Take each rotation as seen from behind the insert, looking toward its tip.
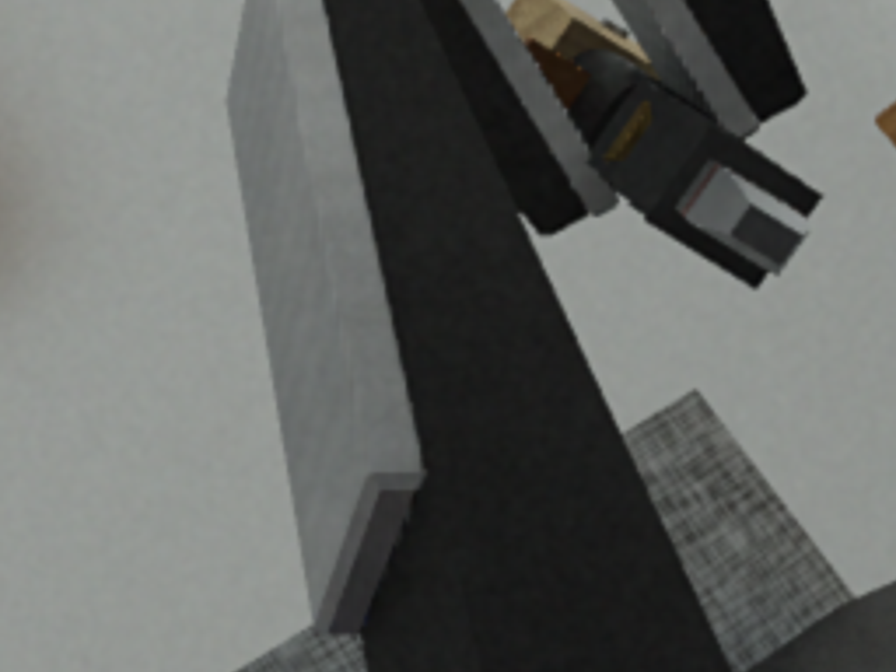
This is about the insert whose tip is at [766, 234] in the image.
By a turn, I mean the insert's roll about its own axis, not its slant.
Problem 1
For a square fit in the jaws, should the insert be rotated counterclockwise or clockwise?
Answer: counterclockwise
